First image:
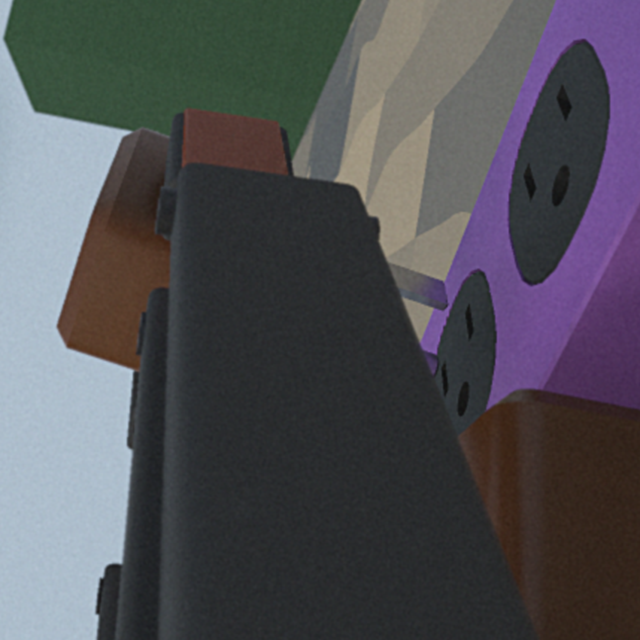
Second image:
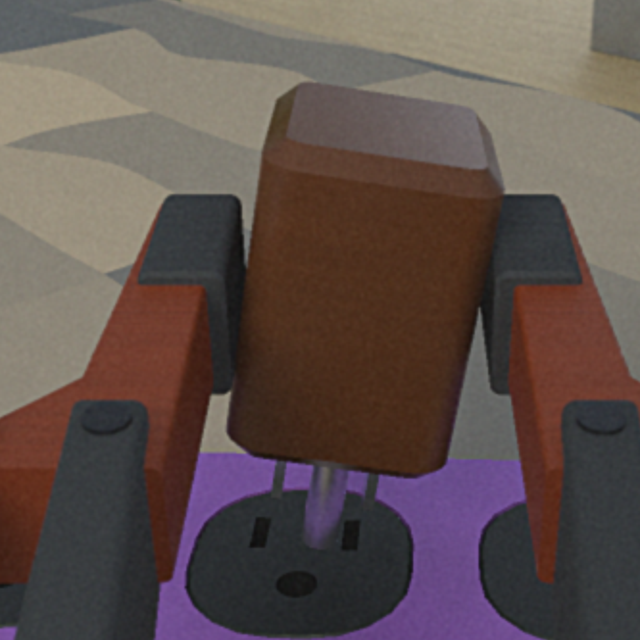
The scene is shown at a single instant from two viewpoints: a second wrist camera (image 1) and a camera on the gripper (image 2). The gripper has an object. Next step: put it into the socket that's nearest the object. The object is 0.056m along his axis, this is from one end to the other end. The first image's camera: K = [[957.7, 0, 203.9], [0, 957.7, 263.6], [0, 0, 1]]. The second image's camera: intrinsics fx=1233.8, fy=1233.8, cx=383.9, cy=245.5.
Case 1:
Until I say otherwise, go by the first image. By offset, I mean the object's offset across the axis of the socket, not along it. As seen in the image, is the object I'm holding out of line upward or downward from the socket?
upward
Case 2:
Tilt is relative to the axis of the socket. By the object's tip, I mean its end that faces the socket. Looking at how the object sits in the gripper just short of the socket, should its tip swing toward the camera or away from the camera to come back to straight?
Its tip should swing 6° toward the camera.
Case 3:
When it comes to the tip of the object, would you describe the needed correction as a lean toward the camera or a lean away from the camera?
Toward
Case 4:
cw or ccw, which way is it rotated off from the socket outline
ccw
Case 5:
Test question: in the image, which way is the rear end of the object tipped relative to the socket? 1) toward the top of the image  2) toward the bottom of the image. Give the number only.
1
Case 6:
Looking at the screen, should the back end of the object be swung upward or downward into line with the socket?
downward
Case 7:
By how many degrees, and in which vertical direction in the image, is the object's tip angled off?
7° down
